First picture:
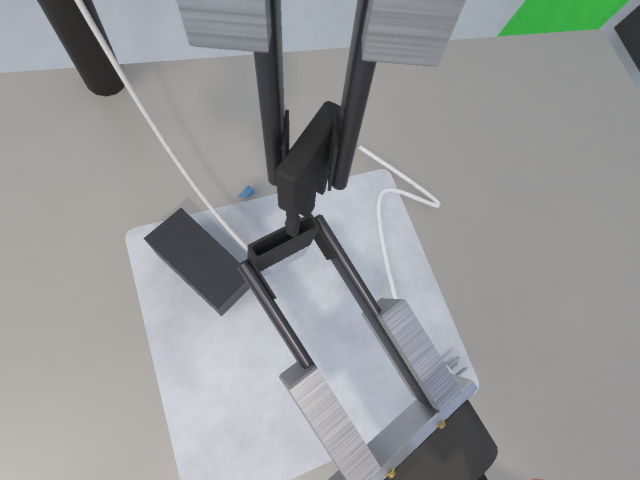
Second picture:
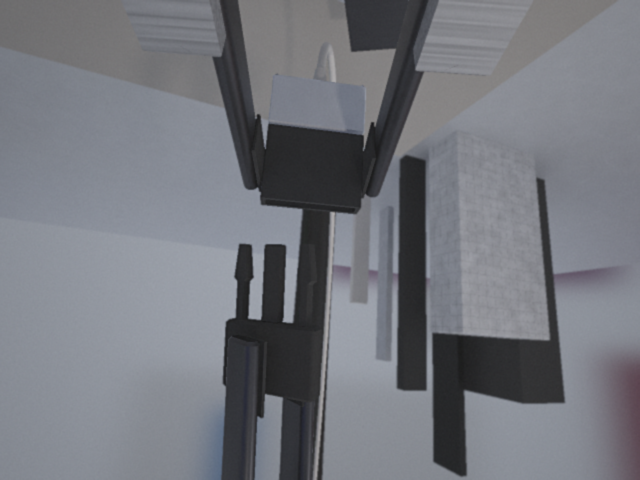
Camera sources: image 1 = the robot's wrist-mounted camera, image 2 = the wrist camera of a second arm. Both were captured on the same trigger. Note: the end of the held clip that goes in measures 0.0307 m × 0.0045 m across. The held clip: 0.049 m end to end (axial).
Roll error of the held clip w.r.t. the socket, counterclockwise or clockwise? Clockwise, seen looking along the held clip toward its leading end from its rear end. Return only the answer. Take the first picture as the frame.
counterclockwise

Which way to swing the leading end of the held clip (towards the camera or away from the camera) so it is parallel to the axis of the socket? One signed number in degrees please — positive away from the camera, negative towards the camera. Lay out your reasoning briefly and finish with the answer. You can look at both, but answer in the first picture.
Leading end at [306, 211]
30 mm back along its center line: [309, 171]
If it were straight, that would be at [319, 179]
The difference has a component of 4.4 px away from the camera
At about 2.4 px/mm, that's 4.4 / 2.4 = 1.8 mm
Its rear end leans asin(1.8 / 30) = 3° that way, so its leading end points towards the camera
Answer: 3

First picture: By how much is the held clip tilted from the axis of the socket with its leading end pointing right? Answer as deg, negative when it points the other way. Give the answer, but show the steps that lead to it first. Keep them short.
Leading end at [306, 211]
30 mm back along its center line: [309, 171]
If it were straight, that would be at [319, 179]
The difference has a component of 11.8 px left
At about 2.74 px/mm, that's 11.8 / 2.74 = 4.3 mm
Its rear end leans asin(4.3 / 30) = 8° that way, so its leading end points right
Answer: 8

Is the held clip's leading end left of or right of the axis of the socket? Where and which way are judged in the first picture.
right

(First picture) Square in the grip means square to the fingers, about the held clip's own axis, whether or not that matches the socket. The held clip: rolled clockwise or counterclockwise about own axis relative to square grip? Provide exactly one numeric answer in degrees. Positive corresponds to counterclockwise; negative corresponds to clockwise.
-26

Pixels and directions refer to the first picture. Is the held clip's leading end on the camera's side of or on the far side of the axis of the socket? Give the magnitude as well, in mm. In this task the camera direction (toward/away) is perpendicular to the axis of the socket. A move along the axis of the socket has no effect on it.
far side, 9.3 mm
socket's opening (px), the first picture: [284, 236]
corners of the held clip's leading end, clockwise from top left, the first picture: [317, 186], [325, 190], [295, 238], [286, 233]
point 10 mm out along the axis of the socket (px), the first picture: [286, 228]
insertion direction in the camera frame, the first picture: [-0.18, 0.31, 0.93]
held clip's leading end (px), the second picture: [275, 244]
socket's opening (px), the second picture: [310, 206]
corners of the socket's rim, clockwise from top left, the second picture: [264, 199], [356, 208], [353, 213], [264, 204]
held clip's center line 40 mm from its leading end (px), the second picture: [270, 363]
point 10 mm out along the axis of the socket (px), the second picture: [308, 233]
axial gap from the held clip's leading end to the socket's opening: 14.2 mm
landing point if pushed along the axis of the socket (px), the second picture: [279, 204]
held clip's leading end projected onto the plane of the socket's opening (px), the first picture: [302, 222]
